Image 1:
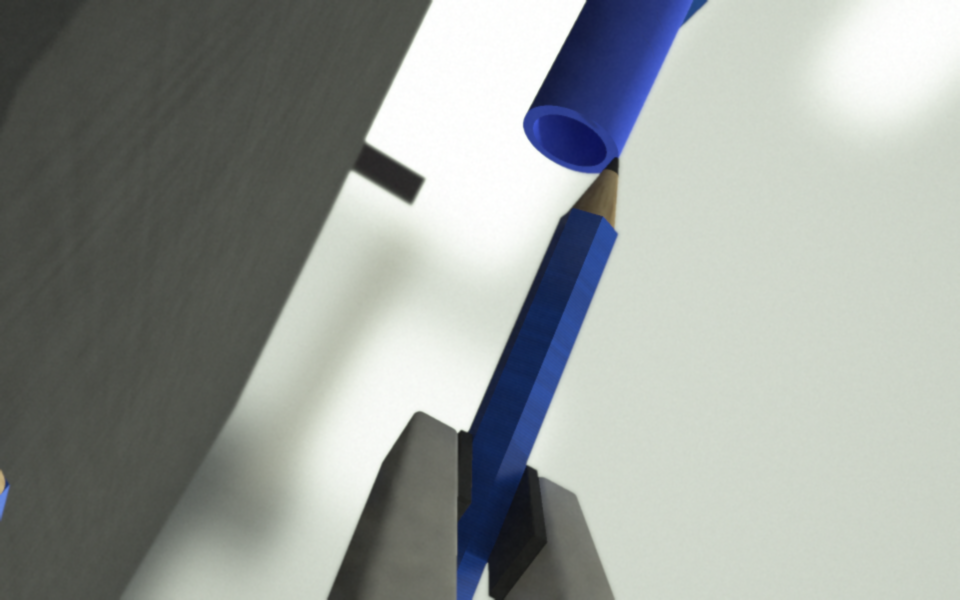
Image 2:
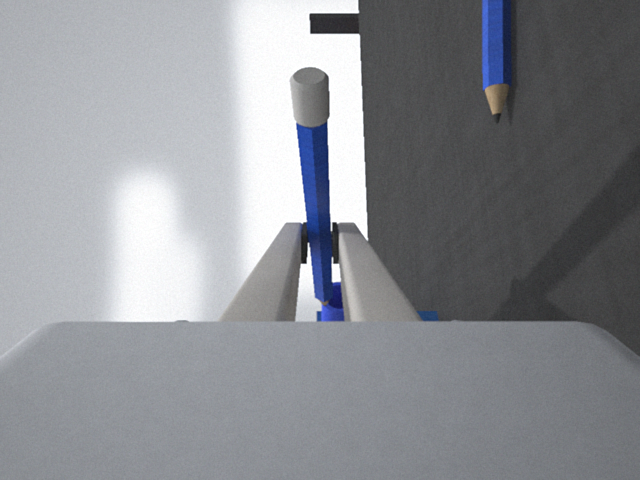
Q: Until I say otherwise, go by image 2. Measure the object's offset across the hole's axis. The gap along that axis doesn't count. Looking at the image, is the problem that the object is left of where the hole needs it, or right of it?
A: It's left of it.
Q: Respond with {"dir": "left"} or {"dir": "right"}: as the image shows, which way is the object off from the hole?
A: {"dir": "left"}
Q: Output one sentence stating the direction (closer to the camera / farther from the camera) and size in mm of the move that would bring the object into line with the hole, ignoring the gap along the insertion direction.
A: Move it 5.8 mm farther from the camera.
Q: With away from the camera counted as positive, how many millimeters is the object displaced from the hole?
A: -5.8 mm
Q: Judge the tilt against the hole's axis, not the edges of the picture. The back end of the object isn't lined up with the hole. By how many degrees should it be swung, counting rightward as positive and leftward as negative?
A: +2°
